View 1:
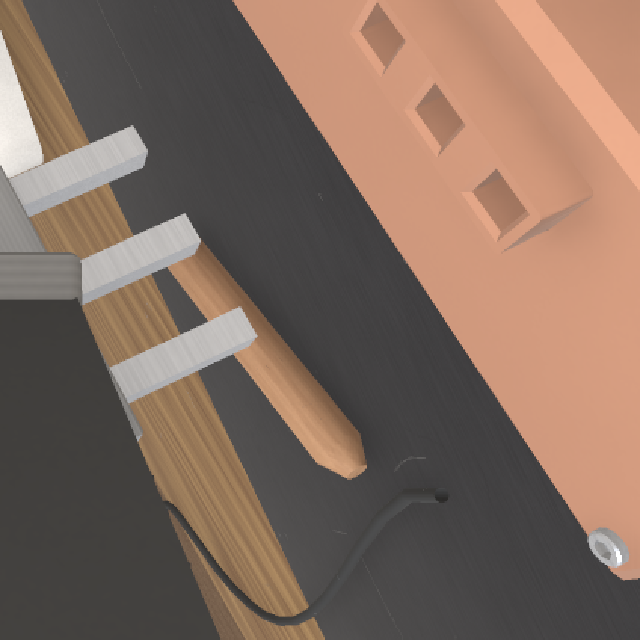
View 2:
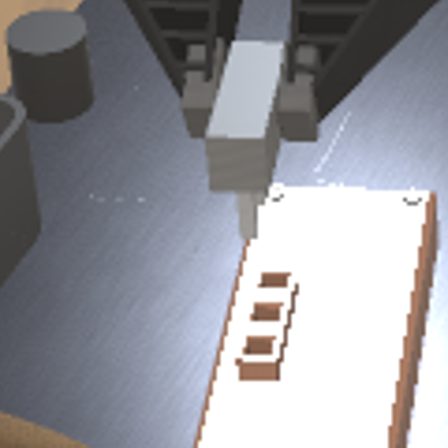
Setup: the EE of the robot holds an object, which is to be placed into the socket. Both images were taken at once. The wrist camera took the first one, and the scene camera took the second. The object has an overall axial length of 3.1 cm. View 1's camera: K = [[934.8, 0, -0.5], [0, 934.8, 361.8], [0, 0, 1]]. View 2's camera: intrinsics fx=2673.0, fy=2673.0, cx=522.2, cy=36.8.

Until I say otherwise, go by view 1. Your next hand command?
It's lined up and straight, so guide it straight in.

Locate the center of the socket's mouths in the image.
(433, 117)

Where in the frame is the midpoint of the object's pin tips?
(189, 233)

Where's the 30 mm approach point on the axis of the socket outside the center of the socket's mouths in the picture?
(205, 222)

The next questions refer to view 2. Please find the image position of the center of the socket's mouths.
(266, 312)

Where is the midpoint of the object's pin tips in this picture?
(257, 201)

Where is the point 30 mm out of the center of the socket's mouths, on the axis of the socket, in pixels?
(258, 210)

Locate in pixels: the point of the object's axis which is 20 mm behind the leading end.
(251, 130)

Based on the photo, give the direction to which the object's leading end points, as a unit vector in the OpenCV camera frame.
[0.01, 0.83, 0.56]

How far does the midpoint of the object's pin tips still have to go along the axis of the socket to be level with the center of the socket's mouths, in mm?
32.2 mm

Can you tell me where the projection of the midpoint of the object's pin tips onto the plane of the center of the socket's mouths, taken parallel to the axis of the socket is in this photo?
(267, 311)

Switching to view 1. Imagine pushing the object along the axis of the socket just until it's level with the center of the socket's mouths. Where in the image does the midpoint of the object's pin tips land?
(435, 120)

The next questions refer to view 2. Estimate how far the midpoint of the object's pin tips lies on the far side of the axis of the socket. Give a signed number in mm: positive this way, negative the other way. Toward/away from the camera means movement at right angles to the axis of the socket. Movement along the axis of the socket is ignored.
+0.4
